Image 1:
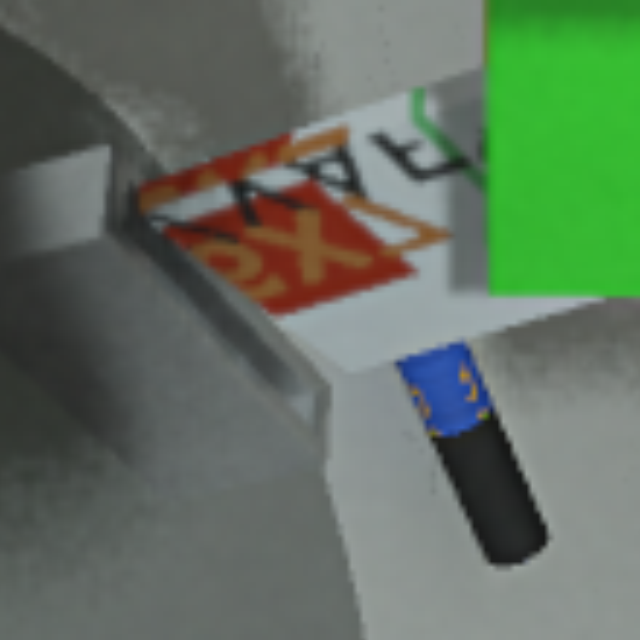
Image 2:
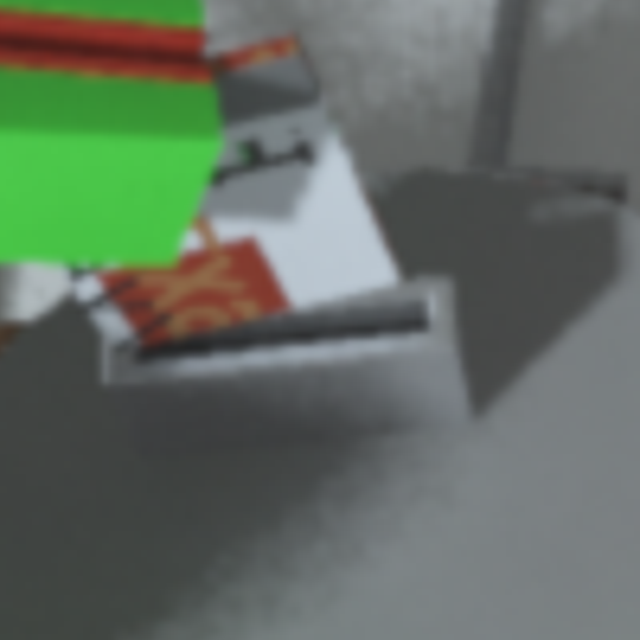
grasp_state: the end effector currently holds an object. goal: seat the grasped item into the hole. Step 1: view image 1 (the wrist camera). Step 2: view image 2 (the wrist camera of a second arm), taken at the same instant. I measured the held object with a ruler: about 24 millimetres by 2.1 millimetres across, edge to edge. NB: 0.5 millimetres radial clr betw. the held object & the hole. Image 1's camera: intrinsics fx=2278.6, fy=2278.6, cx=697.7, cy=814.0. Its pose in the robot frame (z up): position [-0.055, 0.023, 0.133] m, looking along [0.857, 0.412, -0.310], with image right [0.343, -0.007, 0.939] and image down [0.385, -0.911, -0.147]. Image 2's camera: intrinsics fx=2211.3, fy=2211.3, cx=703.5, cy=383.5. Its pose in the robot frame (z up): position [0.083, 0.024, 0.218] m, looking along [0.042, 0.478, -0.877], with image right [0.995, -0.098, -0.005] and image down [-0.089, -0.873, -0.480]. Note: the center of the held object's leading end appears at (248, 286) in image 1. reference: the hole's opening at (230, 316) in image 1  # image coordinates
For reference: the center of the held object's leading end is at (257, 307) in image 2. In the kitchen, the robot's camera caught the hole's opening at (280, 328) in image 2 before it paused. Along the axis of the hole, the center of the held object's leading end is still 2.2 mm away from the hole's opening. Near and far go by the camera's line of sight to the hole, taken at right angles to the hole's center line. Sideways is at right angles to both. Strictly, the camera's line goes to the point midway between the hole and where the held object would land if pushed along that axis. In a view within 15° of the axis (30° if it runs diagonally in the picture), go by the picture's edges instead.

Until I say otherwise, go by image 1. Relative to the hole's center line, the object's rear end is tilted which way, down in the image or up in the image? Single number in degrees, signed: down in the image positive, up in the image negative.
-3
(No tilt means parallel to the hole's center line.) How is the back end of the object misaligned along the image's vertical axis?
Tilted up
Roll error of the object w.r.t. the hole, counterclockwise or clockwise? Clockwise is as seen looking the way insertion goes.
Counterclockwise
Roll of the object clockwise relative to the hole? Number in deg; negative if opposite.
-6
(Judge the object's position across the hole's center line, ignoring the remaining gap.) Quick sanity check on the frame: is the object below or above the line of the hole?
Above
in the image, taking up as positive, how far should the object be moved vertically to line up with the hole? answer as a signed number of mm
-2 mm
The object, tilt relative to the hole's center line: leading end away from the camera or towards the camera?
Away
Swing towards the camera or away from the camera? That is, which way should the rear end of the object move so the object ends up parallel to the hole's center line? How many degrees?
Away, 4°
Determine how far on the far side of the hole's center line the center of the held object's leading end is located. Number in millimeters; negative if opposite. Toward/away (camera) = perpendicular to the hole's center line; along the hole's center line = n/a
-1
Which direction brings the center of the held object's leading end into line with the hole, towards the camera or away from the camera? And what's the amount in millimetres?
Away, 1 mm
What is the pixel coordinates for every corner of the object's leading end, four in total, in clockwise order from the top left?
(137, 186), (346, 348), (346, 374), (136, 214)
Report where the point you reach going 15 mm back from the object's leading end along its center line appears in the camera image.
(436, 226)
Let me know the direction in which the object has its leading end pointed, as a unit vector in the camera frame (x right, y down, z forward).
[-0.90, 0.17, 0.39]
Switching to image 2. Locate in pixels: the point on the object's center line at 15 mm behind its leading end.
(204, 211)
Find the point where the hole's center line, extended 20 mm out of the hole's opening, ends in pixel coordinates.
(234, 195)
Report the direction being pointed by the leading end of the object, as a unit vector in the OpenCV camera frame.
[0.10, 0.46, 0.88]
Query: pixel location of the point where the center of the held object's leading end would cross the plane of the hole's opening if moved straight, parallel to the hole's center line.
(262, 320)
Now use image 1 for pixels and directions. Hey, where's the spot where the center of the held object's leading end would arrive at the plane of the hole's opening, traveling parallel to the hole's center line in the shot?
(220, 293)
